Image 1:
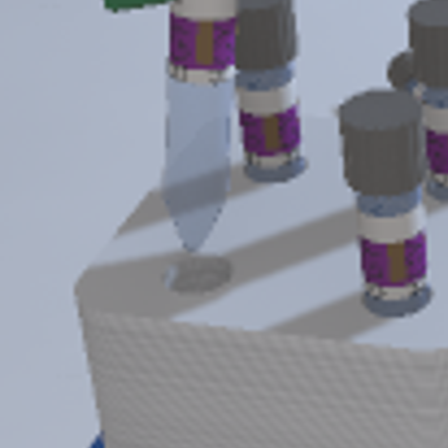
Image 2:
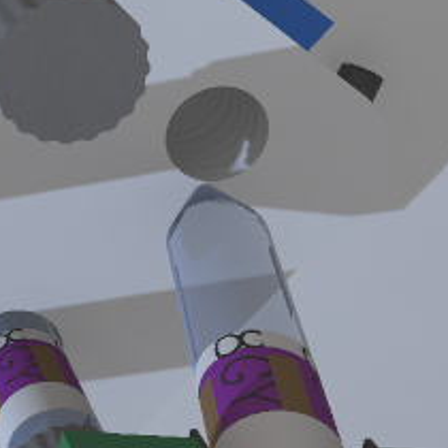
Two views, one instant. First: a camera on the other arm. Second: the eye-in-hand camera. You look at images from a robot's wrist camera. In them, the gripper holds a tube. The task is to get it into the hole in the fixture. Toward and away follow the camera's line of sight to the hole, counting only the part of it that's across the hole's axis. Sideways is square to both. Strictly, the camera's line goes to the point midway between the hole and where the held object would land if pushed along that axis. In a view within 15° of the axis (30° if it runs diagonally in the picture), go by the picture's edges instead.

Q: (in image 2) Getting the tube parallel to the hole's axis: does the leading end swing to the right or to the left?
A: Left
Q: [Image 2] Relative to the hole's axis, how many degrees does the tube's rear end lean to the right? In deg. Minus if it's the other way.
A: -13
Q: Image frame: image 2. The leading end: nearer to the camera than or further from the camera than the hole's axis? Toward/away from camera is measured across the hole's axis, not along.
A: Further
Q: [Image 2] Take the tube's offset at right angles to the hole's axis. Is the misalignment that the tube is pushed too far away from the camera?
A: Yes
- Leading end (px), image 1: [192, 249]
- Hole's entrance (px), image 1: [198, 274]
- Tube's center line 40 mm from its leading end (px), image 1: [202, 47]
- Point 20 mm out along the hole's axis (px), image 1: [184, 182]
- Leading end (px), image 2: [205, 194]
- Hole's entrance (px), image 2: [217, 134]
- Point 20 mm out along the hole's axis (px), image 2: [285, 205]
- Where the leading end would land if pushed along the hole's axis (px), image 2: [203, 192]
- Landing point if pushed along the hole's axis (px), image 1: [192, 251]
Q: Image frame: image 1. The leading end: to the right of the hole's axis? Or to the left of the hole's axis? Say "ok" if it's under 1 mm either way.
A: ok
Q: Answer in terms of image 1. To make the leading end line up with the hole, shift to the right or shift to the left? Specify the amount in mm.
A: Right, 0.4 mm
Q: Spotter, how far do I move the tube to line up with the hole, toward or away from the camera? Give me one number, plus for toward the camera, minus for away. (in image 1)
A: +7.9 mm
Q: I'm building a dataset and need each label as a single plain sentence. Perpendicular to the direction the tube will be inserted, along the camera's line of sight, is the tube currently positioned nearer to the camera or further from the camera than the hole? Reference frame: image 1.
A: It is positioned further from the camera.
